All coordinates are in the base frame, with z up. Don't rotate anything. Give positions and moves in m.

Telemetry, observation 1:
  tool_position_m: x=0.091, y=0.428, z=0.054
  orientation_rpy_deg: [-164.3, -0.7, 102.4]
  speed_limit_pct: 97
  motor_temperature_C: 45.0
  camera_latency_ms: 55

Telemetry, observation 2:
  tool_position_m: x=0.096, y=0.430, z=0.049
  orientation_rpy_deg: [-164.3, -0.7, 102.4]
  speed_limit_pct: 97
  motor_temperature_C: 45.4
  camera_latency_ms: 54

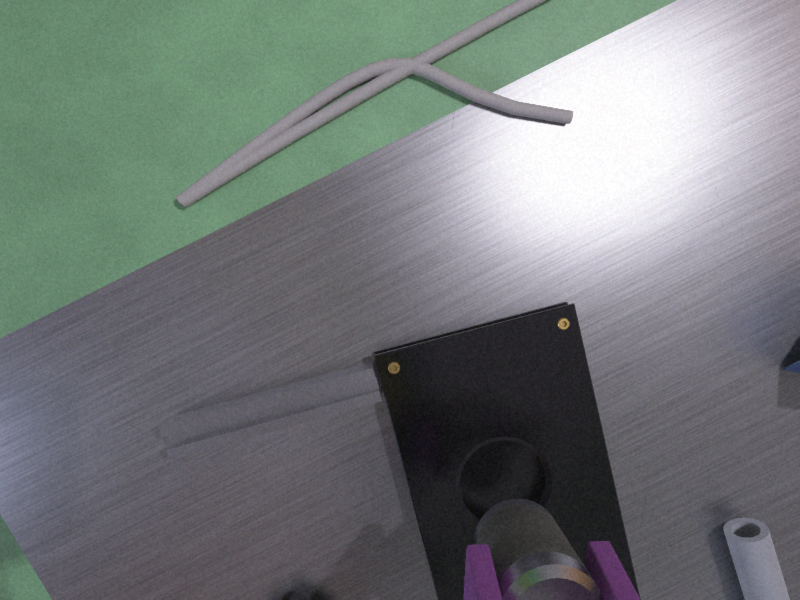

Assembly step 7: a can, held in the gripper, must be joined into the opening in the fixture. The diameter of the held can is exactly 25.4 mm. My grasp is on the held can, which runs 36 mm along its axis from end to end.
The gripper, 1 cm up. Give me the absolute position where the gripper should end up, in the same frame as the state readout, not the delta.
x=0.096, y=0.430, z=0.059
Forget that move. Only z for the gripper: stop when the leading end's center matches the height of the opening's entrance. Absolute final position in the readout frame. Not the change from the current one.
x=0.096, y=0.430, z=0.029
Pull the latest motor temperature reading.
45.4 C
